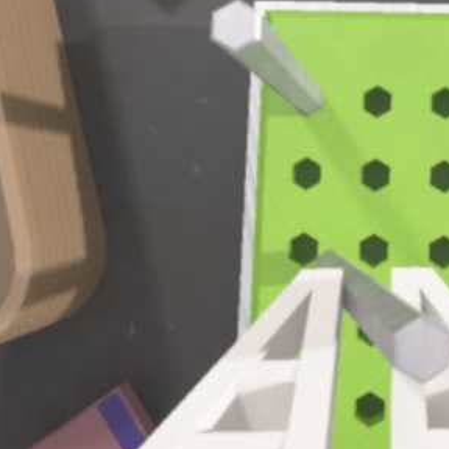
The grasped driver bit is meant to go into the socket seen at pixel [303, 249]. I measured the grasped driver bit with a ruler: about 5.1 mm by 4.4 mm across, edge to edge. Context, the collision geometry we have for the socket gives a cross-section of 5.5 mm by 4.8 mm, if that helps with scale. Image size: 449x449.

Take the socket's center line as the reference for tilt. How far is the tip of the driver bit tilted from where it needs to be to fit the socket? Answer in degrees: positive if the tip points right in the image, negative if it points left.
-10°
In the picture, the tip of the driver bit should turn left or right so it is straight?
right
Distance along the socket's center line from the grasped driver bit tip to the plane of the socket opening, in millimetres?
Unclear when looking along the axis: about 0 to 16 mm. A side view would settle it.
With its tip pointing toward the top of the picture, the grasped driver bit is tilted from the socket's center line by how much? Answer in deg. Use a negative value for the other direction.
1
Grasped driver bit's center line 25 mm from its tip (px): (348, 282)
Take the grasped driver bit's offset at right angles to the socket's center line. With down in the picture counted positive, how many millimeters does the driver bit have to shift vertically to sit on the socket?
-2.3 mm
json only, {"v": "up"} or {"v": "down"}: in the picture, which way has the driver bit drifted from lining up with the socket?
{"v": "down"}
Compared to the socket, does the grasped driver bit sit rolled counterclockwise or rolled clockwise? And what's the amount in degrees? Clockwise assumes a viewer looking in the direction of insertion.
2° counterclockwise
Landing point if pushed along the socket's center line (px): (330, 264)
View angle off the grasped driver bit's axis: 8°
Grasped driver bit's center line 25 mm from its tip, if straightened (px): (314, 280)
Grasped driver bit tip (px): (329, 265)
